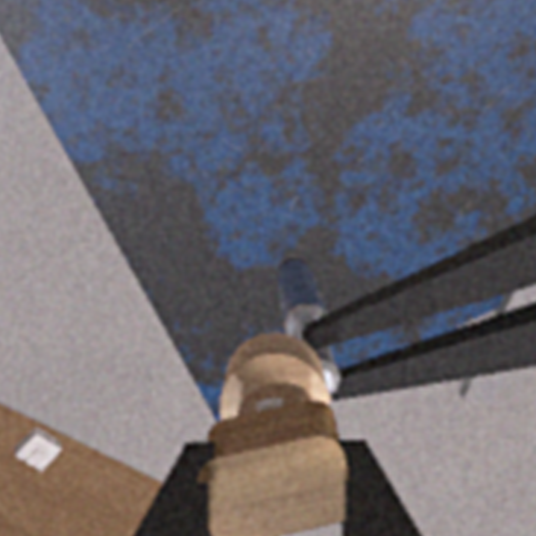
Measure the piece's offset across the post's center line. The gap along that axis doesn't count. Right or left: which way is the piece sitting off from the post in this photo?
left
